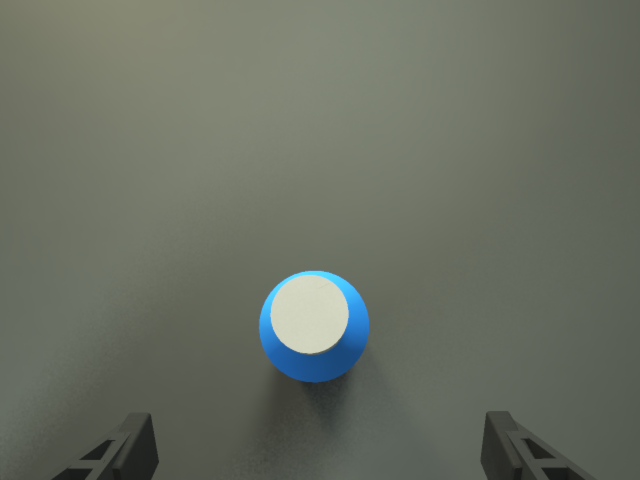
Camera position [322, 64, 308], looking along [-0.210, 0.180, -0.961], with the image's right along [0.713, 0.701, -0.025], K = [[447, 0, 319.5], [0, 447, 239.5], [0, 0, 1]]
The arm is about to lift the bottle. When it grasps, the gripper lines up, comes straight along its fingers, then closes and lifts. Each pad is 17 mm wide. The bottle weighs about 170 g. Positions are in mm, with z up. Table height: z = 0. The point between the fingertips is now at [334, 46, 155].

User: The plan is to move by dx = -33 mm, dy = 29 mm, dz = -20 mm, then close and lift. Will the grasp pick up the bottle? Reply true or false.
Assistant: true

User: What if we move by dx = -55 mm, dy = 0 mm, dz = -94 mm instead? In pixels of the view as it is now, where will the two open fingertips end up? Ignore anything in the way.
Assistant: [157, 335] and [346, 334]

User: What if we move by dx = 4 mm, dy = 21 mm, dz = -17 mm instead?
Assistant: [225, 394] and [514, 392]

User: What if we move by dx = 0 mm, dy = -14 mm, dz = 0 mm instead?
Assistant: [122, 471] and [454, 470]

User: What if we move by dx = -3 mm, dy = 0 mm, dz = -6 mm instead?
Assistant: [157, 429] and [470, 428]
